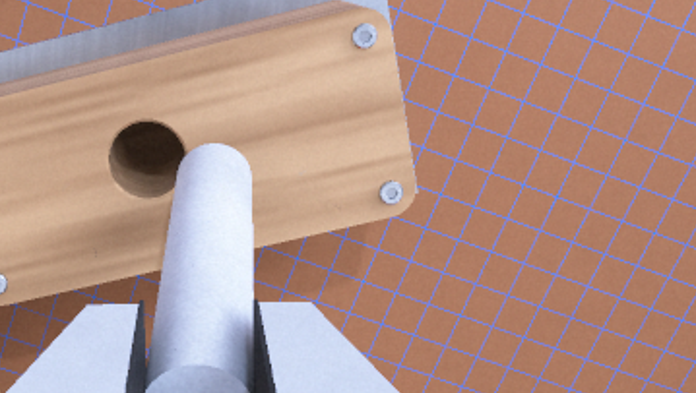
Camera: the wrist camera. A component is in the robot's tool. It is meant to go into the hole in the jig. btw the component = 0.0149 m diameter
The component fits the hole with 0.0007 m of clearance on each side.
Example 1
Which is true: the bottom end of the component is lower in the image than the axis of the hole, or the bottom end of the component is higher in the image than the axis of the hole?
lower

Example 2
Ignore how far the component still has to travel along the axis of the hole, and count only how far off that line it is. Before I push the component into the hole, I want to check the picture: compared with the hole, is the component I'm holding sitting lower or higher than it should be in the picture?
lower

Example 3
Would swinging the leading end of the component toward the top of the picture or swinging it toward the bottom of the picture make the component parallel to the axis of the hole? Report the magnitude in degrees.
10° down

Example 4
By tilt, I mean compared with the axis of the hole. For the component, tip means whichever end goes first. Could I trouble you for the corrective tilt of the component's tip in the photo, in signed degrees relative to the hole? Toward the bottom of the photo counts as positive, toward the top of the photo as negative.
+10°

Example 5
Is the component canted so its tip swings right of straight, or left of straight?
Right

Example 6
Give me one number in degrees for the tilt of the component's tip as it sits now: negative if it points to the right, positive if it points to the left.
-3°
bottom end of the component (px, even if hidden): (214, 177)
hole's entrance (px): (147, 161)
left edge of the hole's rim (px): (108, 160)
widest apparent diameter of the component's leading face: 67 px
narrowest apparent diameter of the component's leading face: 63 px
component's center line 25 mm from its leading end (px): (210, 230)
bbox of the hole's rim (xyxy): [108, 122, 185, 198]
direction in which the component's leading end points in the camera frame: [0.05, -0.52, 0.85]

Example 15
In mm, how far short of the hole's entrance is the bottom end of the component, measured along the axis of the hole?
Can't tell exactly from nearly end-on: roughly 7 to 30 mm. A look from the side would settle it.
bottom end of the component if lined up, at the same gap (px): (144, 172)
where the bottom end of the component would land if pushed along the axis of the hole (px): (213, 165)
